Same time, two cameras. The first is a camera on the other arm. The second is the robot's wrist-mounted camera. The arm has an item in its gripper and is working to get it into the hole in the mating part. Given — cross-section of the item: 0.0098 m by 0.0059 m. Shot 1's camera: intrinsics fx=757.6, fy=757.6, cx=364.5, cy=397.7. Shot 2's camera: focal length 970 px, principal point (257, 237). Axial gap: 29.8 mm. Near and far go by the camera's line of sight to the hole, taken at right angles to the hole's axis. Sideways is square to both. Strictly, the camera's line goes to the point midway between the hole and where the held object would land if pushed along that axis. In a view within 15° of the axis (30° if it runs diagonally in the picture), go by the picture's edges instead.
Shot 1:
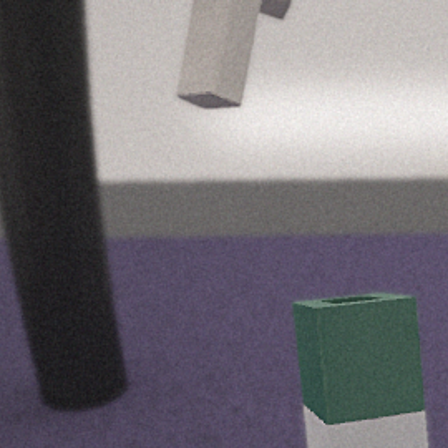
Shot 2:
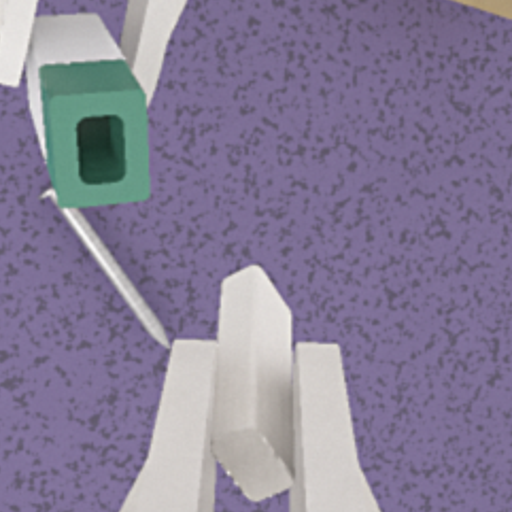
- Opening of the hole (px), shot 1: (350, 299)
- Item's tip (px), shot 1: (208, 102)
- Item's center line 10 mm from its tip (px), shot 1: (221, 32)
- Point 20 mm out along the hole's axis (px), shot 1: (336, 155)
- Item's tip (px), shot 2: (256, 298)
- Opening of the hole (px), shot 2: (101, 150)
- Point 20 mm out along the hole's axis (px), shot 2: (125, 206)
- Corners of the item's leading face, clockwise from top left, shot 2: (219, 281), (257, 262), (293, 315), (256, 333)
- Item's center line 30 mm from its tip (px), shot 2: (252, 448)
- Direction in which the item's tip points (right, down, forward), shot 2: [0.01, -0.48, 0.88]
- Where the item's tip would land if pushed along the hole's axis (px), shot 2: (202, 205)
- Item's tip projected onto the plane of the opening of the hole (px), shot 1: (233, 307)

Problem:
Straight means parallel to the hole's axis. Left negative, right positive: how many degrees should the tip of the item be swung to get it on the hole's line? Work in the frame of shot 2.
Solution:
-17°

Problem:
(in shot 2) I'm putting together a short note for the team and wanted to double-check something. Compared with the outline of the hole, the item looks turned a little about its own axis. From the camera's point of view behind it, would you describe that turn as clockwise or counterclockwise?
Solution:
Counterclockwise

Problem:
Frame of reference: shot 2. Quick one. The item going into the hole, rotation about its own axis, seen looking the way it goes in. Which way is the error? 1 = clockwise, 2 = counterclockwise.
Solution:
2

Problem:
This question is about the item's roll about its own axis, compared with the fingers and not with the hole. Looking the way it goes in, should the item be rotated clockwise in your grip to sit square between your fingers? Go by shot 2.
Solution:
Yes

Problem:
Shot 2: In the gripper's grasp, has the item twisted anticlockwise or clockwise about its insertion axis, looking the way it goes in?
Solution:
Anticlockwise

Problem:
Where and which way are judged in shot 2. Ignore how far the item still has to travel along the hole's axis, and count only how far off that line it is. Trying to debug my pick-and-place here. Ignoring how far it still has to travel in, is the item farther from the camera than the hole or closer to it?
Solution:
Farther

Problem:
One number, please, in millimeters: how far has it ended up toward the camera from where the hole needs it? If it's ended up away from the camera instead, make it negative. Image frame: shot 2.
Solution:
-16.3 mm

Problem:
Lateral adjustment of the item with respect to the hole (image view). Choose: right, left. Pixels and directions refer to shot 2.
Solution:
Left
